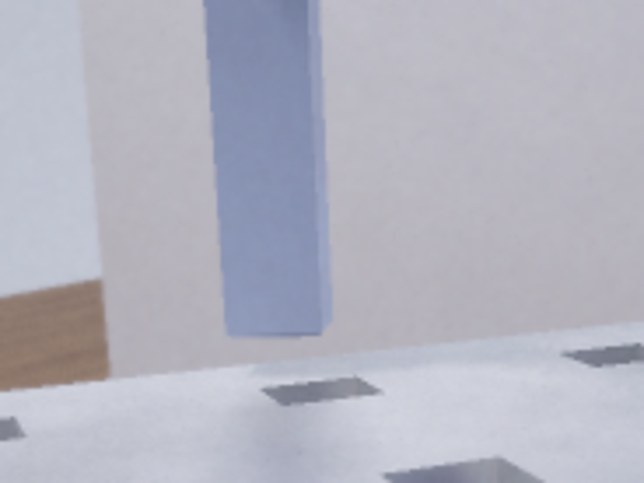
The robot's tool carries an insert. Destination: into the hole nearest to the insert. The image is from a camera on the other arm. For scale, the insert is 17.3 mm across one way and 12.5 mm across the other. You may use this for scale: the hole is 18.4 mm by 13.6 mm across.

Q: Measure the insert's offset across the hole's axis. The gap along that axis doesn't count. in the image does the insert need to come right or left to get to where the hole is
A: right
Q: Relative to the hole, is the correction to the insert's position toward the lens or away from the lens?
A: Toward the lens
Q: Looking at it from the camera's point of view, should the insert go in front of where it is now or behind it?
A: front
